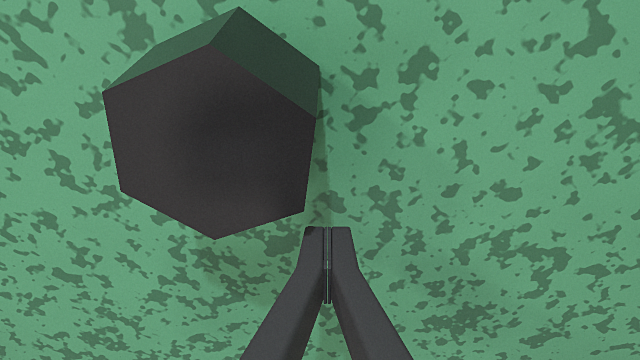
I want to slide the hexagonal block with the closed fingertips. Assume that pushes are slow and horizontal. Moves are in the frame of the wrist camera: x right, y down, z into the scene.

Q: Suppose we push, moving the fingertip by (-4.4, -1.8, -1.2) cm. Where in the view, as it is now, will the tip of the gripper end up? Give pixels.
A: (195, 194)

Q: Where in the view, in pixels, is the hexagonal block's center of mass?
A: (226, 124)

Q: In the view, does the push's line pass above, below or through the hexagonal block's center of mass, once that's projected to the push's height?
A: Below it

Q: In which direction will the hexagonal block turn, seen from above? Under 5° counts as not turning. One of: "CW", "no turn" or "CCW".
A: CW
